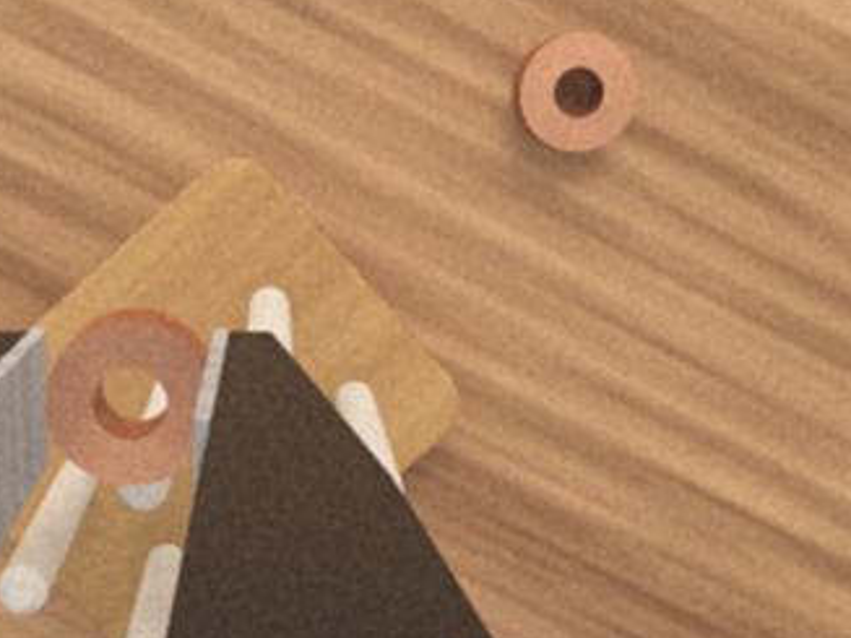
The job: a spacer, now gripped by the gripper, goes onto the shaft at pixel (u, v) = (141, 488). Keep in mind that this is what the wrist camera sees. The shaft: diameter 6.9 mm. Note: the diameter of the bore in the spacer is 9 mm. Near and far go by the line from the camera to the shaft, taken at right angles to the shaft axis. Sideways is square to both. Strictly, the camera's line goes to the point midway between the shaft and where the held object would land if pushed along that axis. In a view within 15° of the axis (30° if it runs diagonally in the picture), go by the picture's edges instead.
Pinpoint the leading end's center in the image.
[137, 386]

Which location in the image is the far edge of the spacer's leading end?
[110, 458]

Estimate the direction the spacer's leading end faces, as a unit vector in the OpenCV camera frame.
[0.00, -0.18, 0.98]

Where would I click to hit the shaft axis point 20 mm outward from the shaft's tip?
[124, 541]

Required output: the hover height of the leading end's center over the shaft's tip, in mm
6.8 mm

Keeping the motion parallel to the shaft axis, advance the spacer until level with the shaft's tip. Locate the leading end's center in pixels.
[143, 374]

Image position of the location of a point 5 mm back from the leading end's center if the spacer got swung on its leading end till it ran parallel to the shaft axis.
[133, 395]

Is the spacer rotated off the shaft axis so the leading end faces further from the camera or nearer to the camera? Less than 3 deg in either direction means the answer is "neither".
neither

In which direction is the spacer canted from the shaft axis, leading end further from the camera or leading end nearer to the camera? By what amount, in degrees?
0 deg

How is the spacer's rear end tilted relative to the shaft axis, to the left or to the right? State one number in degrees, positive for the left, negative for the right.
0

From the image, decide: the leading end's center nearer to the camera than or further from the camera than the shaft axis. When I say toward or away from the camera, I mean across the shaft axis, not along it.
Nearer

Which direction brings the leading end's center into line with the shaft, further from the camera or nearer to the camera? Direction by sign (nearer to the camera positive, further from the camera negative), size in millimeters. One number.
-15.1

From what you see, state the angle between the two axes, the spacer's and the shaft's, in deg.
0 deg
